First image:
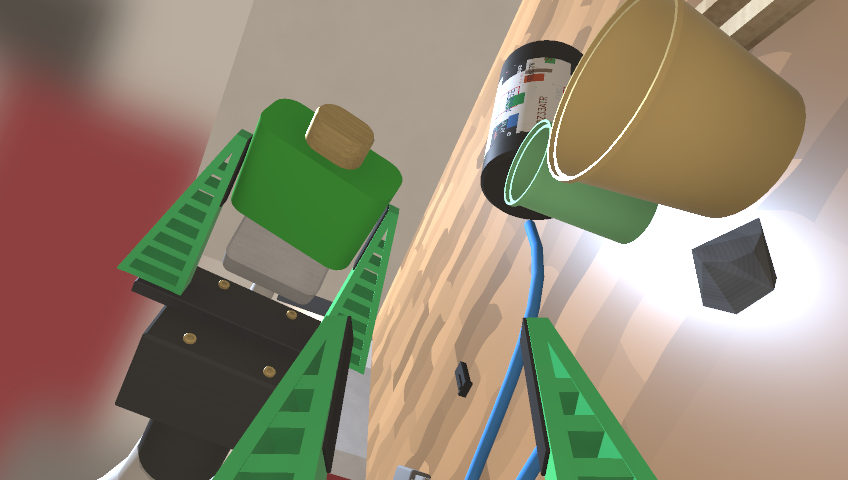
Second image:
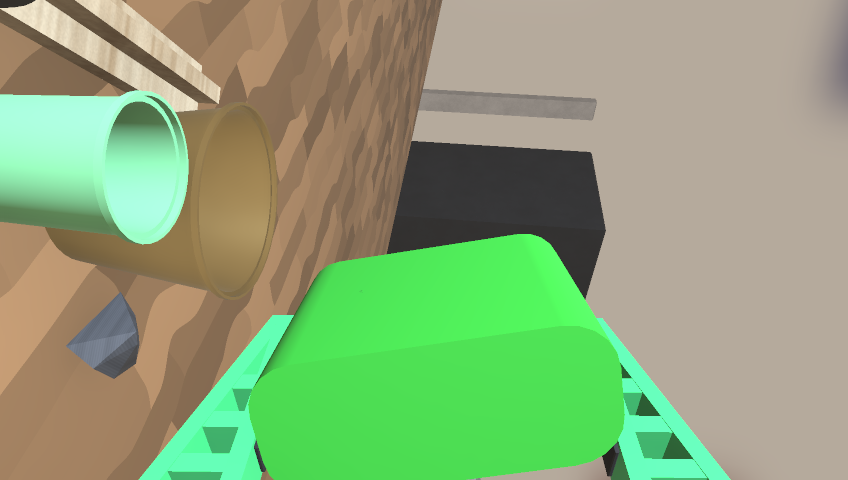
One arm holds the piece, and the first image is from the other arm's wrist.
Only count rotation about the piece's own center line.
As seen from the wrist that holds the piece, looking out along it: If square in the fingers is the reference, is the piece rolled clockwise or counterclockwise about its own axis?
Counterclockwise
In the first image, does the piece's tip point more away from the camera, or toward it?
Toward
